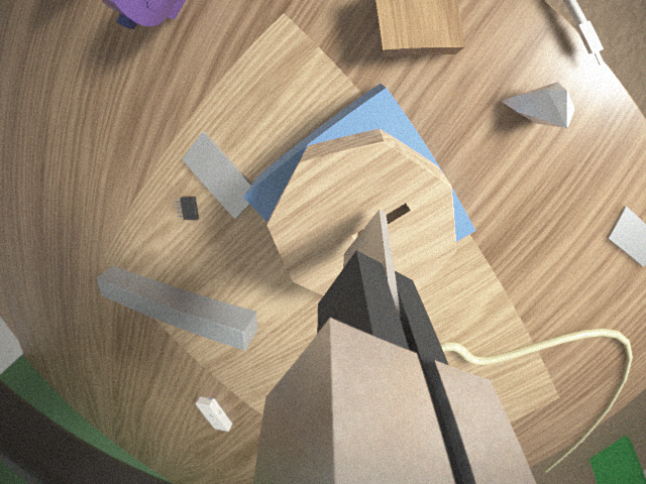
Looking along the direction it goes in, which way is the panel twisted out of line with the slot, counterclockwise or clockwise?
It's twisted 21.0° counterclockwise out of line.
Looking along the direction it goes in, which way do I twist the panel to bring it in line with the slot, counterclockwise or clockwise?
Twist it 21.0° clockwise.
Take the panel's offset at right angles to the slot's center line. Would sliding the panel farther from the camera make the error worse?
Yes
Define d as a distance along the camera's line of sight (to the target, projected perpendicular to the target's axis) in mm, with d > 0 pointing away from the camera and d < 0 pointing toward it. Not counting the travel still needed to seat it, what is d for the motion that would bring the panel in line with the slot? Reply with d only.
-0.9
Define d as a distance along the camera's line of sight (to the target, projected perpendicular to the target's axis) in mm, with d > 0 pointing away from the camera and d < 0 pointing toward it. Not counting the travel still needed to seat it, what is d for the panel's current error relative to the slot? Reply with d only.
0.9
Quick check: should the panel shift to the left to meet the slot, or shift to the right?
It should shift to the right.
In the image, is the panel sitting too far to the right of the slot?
No
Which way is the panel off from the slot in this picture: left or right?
left
